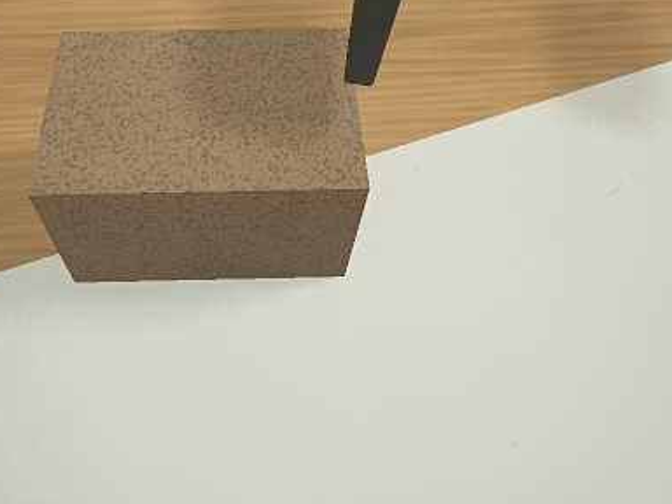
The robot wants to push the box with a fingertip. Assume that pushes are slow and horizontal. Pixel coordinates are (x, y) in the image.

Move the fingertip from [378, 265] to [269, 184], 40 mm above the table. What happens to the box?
It slides, and turns counterclockwise by about 15° (seen from above).
